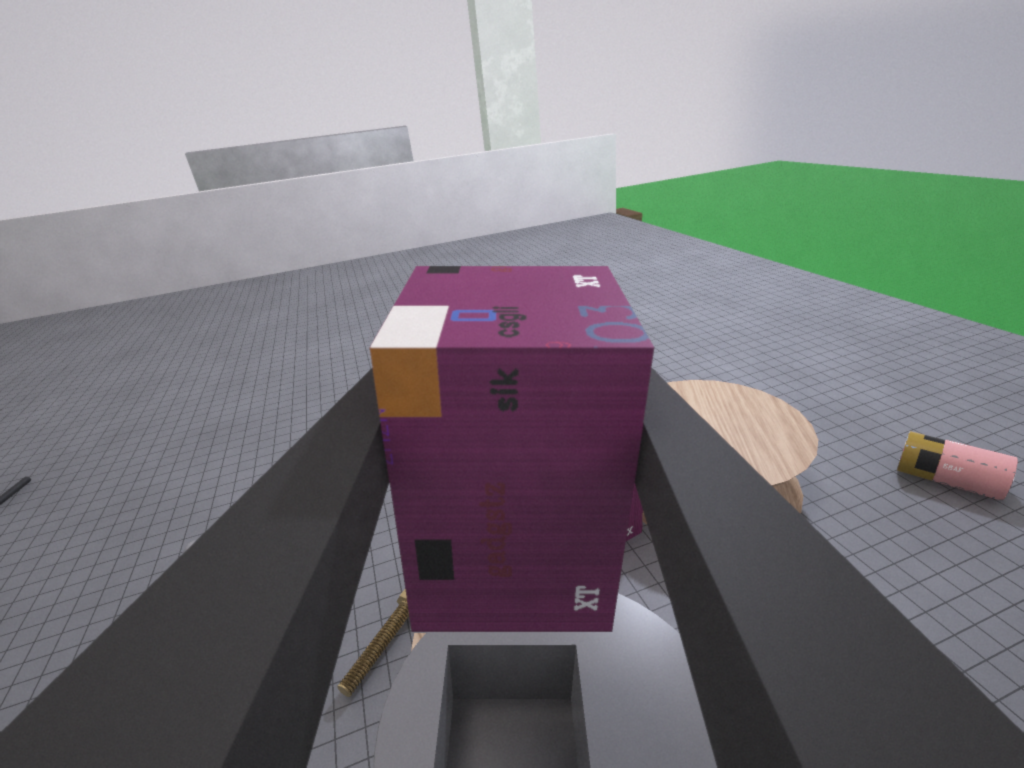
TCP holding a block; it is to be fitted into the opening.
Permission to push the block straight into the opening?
Yes. It's lined up and straight, so slide it straight in.
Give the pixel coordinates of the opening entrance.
[512, 711]
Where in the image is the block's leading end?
[511, 554]
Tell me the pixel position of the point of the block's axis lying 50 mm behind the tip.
[511, 394]
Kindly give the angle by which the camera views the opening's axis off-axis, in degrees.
28 deg
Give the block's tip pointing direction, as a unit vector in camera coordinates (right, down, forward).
[0.00, 0.87, 0.49]
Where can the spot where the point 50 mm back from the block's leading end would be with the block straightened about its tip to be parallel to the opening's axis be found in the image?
[511, 394]
